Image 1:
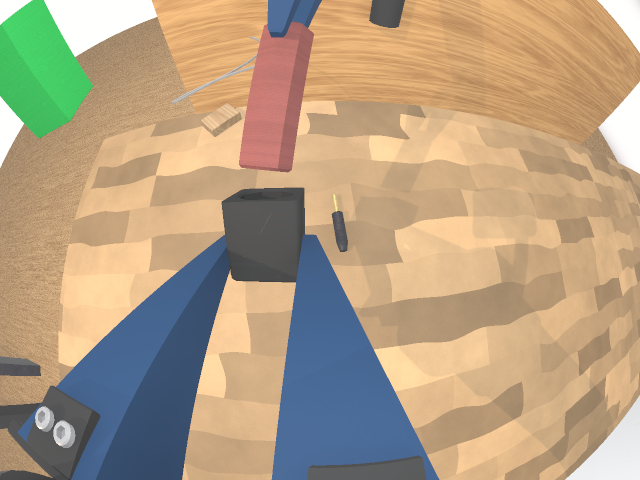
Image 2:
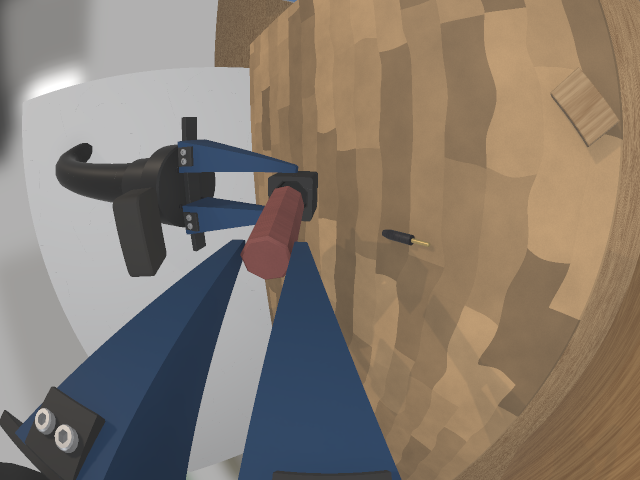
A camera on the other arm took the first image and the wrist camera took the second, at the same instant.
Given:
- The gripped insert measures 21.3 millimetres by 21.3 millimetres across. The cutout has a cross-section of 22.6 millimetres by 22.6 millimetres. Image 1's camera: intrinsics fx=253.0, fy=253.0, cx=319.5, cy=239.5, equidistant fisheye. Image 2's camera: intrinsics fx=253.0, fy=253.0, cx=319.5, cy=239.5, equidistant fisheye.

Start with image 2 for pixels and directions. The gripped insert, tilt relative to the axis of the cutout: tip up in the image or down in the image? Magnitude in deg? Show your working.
Tip at (286, 202)
50 mm back along its center line: (271, 243)
If it were straight, that would be at (261, 228)
The difference has a component of 15.0 px down in the image
At about 2.04 px/mm, that's 15.0 / 2.04 = 7.4 mm
Its tail end leans asin(7.4 / 50) = 9° that way, so its tip points up in the image
Final answer: up, 9°
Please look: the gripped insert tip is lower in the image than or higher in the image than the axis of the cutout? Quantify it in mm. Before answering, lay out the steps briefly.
Tip at (286, 202), cutout at (289, 198)
Gap along the axis ≈ 10.2 mm
Pushed straight in, it lands at (289, 198)
Its miss has a component of 0.5 px up in the image
Scale that way ≈ 1.44 px/mm
Offset = 0.5 / 1.44 = 0.3 mm
Final answer: higher, 0.3 mm
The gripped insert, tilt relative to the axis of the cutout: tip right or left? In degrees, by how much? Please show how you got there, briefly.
Tip at (286, 202)
50 mm back along its center line: (271, 243)
If it were straight, that would be at (261, 228)
The difference has a component of 8.4 px right
At about 2.07 px/mm, that's 8.4 / 2.07 = 4.1 mm
Its tail end leans asin(4.1 / 50) = 5° that way, so its tip points left
Final answer: left, 5°
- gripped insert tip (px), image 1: (264, 169)
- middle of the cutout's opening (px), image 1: (266, 193)
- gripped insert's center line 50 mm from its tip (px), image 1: (282, 57)
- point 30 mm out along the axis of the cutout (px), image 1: (264, 122)
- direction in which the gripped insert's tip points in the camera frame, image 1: [-0.14, 0.95, 0.27]
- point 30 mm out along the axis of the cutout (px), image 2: (278, 211)
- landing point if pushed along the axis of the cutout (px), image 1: (265, 193)
